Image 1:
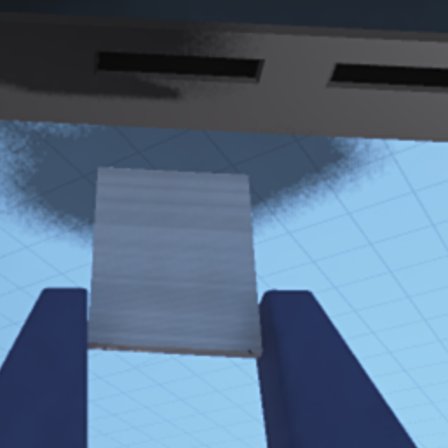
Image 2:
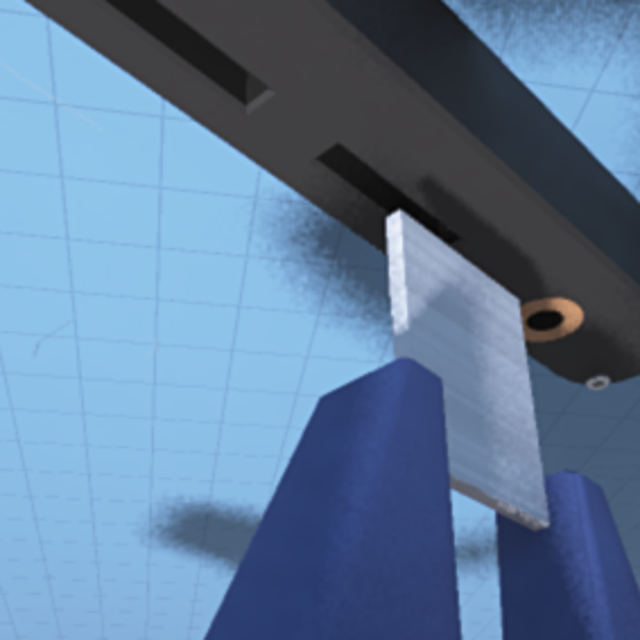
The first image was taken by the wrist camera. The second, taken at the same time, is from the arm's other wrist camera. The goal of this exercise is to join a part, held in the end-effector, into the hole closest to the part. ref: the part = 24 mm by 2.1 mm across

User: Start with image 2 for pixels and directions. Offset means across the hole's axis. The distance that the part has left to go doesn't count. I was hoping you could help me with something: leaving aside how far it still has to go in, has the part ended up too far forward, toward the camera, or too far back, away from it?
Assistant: forward
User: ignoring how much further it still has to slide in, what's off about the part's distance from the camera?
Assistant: it's too close
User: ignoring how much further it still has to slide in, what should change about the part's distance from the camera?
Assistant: make it farther
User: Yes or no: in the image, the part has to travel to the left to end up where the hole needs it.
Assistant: Yes
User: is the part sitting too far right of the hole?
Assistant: yes
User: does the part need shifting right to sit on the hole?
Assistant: no
